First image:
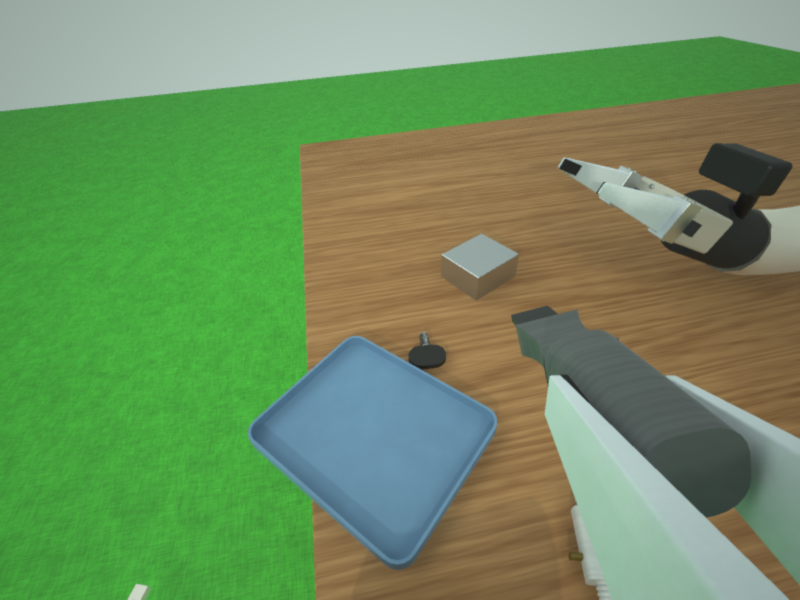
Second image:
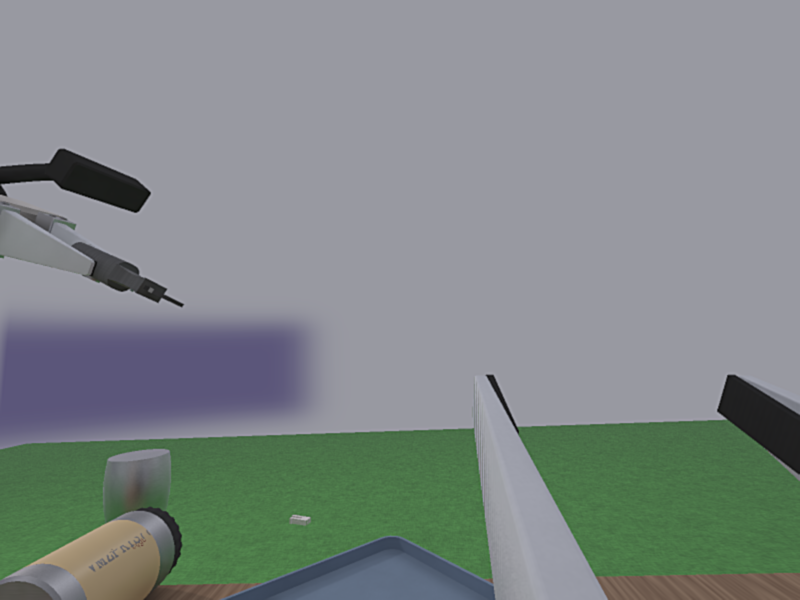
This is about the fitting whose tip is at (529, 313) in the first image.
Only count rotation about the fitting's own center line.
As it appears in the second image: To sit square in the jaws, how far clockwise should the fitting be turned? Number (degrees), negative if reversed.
-16

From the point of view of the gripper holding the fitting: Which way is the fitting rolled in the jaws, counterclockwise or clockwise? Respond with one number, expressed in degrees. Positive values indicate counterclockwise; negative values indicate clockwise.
16

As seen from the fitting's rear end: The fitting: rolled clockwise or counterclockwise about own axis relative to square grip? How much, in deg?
16° counterclockwise

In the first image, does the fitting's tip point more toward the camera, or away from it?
Away

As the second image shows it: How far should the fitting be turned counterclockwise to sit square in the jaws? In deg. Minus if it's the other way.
16
